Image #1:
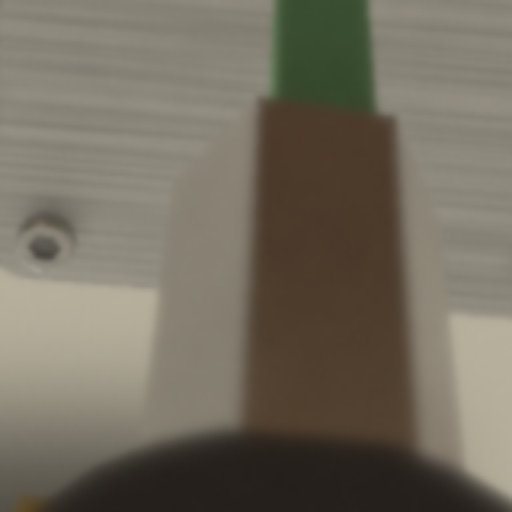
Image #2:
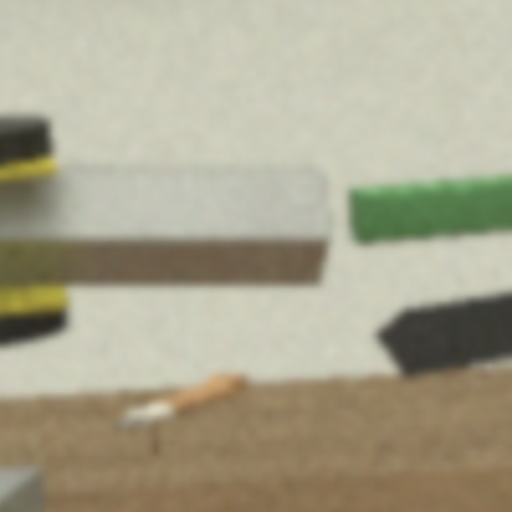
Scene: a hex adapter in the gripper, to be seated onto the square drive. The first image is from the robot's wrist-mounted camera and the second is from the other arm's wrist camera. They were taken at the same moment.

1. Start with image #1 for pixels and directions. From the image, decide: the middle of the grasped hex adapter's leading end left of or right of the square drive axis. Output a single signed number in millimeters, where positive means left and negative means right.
0.9
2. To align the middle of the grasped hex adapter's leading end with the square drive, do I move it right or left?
Right
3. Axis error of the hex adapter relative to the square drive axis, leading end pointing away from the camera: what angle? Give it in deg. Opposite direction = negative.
-5
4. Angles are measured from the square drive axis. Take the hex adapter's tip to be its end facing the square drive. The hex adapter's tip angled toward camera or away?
toward
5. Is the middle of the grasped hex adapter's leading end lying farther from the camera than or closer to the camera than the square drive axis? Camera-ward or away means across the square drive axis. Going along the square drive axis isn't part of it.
Closer
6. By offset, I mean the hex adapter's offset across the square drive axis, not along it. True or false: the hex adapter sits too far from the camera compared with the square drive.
False
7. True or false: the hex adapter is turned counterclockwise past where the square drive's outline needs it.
False
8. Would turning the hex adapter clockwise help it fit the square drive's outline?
No.
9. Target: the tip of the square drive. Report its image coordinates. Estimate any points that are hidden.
[321, 168]
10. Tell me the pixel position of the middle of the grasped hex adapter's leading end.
[306, 199]
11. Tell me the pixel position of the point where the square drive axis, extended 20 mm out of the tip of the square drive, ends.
[324, 376]
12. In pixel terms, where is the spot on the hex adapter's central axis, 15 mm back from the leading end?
[305, 380]
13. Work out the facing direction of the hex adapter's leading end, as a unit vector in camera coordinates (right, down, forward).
[0.00, -0.50, 0.87]
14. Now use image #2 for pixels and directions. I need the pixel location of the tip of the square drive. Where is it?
[354, 216]
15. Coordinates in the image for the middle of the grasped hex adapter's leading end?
[319, 225]
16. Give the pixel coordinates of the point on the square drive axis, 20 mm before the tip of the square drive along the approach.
[192, 230]
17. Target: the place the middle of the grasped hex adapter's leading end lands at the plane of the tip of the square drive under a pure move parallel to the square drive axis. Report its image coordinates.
[355, 222]
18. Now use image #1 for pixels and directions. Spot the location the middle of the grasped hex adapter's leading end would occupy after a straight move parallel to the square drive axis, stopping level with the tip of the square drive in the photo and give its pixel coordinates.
[306, 159]
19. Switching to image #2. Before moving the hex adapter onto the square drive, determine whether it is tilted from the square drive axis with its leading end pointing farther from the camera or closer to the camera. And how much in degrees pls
Farther, 1°
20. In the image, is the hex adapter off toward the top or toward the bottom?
Bottom
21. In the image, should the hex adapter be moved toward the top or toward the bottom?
Top
